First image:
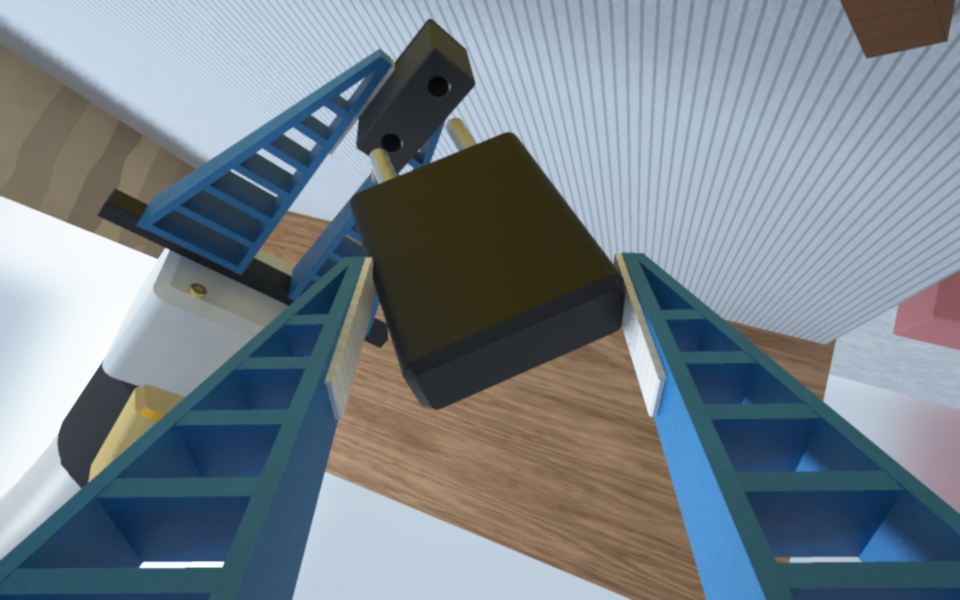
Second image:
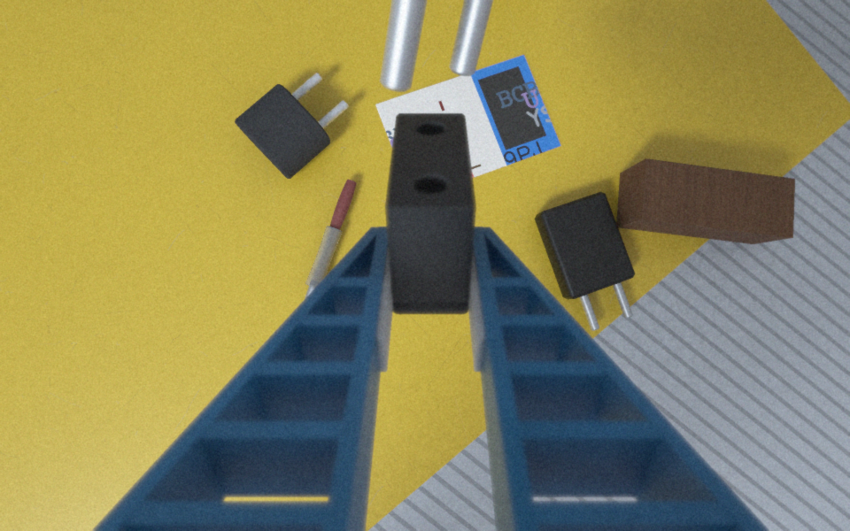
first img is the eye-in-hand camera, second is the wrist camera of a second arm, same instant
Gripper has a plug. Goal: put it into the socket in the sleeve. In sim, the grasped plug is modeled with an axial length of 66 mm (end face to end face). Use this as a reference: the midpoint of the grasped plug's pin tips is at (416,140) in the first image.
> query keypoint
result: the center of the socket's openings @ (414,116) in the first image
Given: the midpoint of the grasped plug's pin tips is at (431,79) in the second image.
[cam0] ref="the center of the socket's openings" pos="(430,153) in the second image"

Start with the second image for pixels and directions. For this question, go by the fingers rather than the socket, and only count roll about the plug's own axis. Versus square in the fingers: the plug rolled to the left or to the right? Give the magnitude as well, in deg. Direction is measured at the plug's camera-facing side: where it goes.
12° right
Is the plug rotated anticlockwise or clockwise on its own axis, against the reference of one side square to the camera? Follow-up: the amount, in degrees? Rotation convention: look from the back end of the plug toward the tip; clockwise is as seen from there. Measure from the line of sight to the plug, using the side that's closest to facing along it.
30° clockwise
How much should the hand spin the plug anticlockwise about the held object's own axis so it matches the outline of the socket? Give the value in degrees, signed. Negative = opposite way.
34
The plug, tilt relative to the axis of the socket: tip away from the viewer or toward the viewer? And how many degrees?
6° toward
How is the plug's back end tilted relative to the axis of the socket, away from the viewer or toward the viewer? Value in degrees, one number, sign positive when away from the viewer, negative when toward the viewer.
6
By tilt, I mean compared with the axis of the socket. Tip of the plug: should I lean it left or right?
Right.
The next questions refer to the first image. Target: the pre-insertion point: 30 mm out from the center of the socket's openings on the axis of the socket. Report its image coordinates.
(418,179)
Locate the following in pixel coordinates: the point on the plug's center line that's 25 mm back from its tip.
(447,202)
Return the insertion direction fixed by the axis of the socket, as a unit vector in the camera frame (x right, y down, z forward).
[-0.12, -0.67, 0.74]
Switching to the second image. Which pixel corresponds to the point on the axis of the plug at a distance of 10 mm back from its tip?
(445,9)
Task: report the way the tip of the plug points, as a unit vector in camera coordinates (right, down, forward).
[-0.20, 0.80, 0.56]
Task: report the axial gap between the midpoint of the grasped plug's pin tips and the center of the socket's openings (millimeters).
12.7
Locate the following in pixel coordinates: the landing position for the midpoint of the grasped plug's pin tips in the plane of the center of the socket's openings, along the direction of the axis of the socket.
(431,153)
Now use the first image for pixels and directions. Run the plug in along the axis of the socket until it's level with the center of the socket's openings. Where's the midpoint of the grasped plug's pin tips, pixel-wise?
(414,116)
